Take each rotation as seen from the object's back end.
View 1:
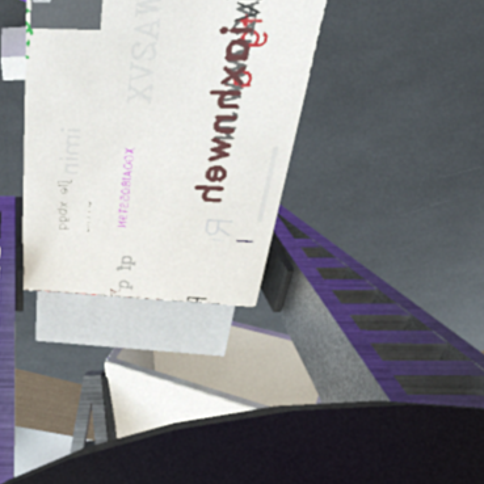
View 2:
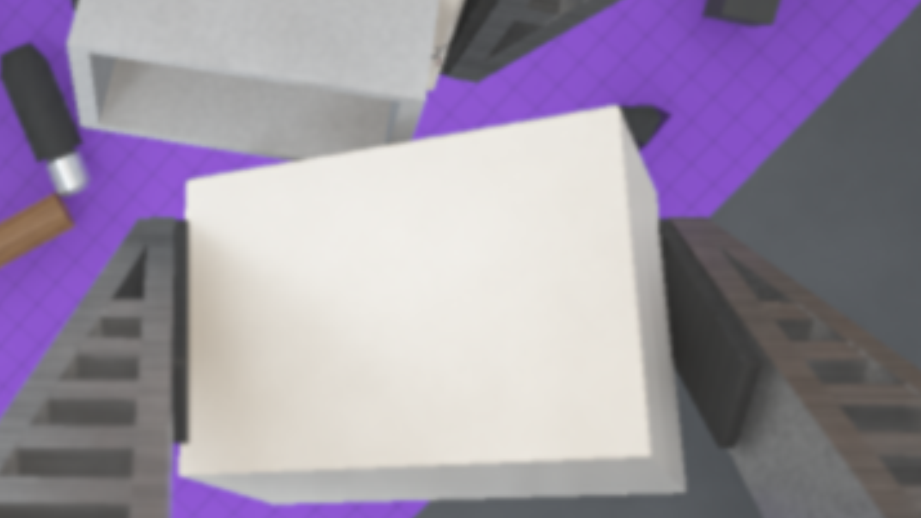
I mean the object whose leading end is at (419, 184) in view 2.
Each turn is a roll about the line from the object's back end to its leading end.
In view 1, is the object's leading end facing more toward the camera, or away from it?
toward
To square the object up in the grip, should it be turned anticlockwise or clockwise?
clockwise
